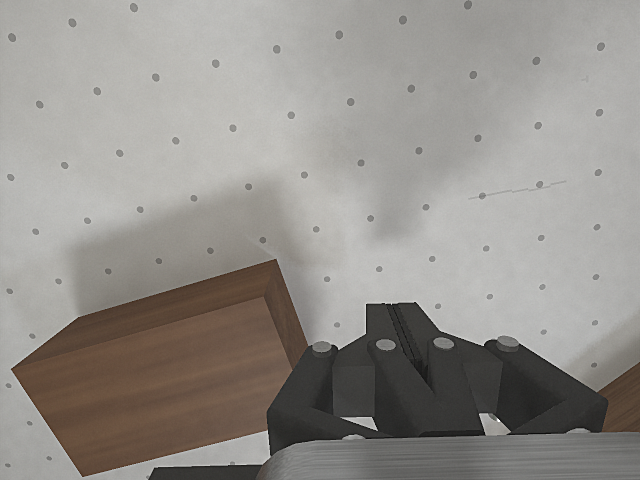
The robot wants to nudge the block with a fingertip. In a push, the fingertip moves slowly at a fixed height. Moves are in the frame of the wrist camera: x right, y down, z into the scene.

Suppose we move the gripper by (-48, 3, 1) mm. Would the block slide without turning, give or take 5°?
No
